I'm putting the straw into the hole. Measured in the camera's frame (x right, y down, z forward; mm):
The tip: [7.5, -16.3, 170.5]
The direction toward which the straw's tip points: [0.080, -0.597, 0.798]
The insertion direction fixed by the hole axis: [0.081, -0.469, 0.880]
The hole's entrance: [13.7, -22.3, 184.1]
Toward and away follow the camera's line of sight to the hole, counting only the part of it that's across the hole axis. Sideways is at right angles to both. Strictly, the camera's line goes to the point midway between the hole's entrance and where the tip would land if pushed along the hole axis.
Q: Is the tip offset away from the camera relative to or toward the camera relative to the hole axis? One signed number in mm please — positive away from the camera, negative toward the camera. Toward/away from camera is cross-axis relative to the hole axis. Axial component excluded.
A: -0.9
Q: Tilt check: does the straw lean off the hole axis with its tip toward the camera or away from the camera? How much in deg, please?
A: toward, 9 degrees
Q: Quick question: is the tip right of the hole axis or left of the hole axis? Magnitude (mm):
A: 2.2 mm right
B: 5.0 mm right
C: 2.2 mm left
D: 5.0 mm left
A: D
